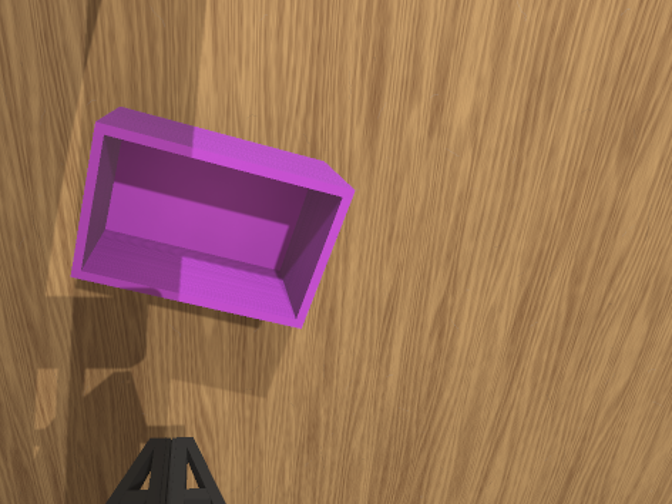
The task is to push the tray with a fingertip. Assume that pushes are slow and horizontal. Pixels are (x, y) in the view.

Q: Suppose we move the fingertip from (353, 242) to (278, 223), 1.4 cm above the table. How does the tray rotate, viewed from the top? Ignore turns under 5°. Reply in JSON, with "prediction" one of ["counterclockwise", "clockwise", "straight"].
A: {"prediction": "straight"}
